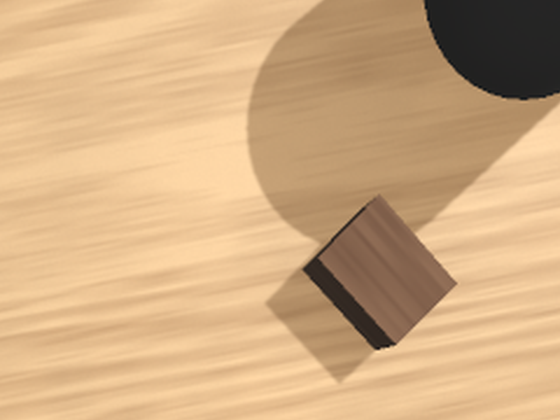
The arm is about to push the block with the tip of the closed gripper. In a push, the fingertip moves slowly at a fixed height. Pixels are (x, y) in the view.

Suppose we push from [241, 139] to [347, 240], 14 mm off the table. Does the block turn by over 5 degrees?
No.
